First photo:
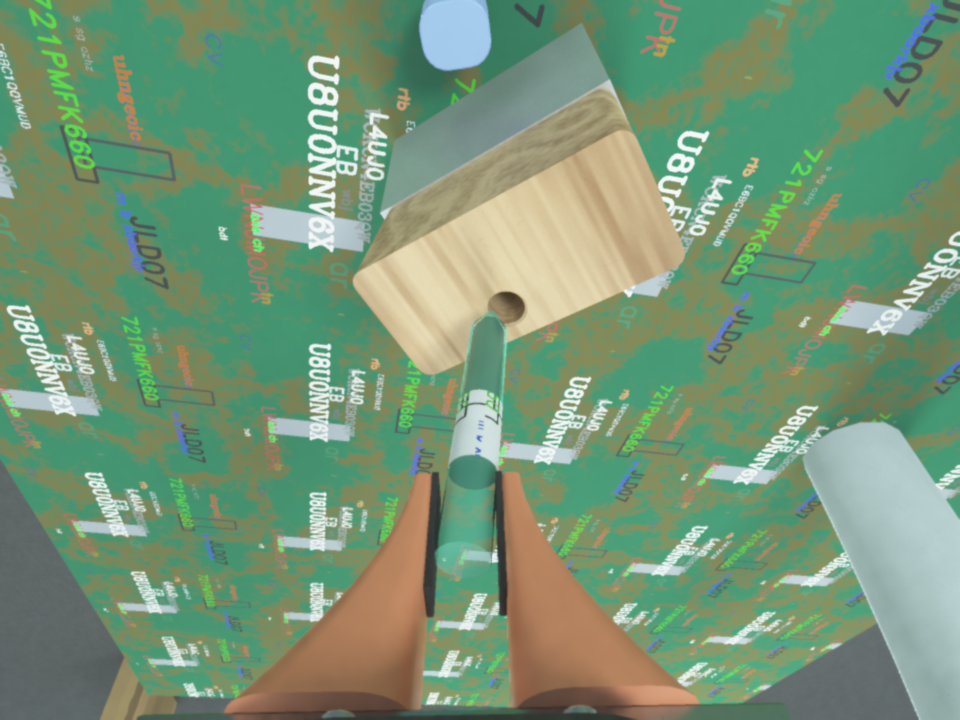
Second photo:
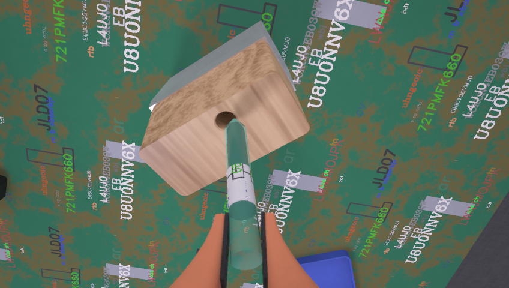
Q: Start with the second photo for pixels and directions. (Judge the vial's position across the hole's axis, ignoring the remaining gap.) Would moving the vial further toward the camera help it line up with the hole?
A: No
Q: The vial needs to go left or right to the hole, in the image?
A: Left
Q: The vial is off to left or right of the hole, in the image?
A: Right
